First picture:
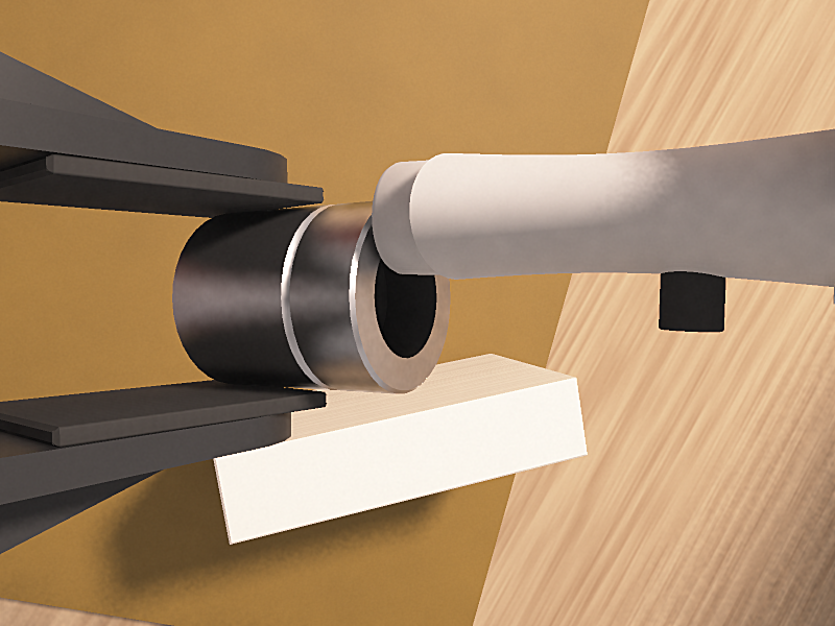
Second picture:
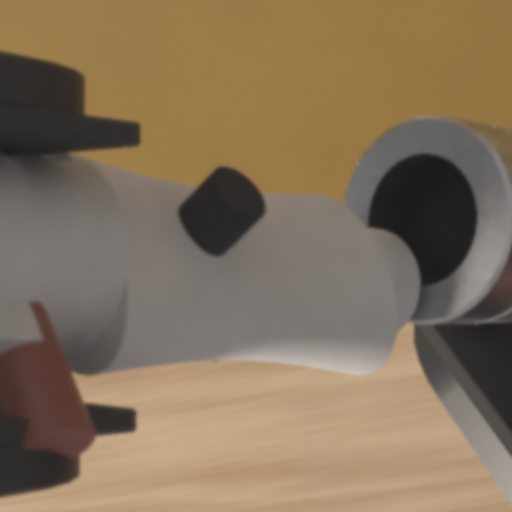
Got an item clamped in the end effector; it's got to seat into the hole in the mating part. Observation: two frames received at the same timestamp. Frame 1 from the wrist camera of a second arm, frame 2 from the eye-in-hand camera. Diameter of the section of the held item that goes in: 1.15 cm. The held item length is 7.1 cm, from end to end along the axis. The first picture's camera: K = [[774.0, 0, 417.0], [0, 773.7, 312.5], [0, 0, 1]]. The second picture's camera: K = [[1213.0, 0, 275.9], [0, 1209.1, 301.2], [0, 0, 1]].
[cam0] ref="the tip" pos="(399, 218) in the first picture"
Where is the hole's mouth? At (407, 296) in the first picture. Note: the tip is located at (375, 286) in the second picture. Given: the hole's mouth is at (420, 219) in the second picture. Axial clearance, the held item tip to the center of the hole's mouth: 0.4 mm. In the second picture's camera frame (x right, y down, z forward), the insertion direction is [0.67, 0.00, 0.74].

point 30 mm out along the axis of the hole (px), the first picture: (704, 293)
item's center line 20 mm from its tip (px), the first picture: (590, 214)
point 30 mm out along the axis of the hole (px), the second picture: (201, 202)
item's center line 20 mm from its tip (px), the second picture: (239, 274)
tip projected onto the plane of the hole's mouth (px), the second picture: (377, 286)
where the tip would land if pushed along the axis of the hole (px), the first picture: (395, 218)
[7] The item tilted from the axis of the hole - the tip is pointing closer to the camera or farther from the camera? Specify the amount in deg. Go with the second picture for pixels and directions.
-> 1° farther
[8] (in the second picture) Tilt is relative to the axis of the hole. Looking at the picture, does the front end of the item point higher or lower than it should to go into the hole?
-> lower
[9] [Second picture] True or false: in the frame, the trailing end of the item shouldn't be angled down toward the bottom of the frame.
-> False
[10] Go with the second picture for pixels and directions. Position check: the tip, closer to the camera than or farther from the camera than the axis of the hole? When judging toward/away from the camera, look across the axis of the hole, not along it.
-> farther
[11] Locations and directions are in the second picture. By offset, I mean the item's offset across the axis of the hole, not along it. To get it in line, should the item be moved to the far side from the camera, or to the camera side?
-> To the camera side, 4.9 mm.
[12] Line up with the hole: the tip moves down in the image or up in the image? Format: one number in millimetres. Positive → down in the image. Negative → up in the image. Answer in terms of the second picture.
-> -6.8
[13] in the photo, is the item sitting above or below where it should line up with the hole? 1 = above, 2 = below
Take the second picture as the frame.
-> 2
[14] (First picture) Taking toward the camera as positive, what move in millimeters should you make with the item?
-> -1.8 mm
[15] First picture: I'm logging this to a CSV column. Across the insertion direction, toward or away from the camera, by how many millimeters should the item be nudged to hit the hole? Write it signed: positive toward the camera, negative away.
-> -1.8
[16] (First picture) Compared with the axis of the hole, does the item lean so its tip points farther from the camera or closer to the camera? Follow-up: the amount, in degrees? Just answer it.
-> 2° closer
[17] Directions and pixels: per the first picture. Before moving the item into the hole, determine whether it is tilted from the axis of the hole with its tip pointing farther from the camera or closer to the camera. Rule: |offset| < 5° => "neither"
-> neither
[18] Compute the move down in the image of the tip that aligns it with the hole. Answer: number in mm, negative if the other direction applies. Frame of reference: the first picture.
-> 8.2
